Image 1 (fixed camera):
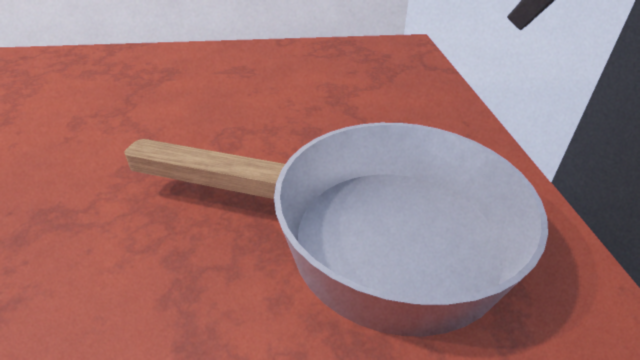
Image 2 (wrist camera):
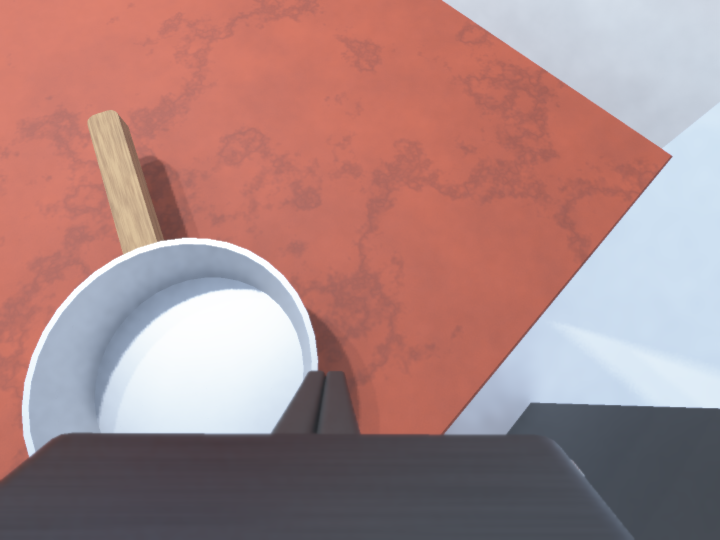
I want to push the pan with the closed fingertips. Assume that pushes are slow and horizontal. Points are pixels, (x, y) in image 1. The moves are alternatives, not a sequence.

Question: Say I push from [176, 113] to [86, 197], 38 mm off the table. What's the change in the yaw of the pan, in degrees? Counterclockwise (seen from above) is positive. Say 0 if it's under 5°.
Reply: 21

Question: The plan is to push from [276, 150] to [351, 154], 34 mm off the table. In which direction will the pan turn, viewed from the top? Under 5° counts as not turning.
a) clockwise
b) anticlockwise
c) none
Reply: a

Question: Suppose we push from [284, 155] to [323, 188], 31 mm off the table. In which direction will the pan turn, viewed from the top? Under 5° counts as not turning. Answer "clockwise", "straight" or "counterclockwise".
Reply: counterclockwise

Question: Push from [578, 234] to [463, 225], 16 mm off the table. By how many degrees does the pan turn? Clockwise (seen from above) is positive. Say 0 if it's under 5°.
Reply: 0

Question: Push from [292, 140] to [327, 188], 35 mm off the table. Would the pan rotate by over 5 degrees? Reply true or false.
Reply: true

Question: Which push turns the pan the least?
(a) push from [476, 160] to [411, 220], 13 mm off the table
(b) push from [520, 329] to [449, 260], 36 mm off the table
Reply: (b)

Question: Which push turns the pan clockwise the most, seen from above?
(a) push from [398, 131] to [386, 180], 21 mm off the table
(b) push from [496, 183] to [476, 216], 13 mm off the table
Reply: (b)
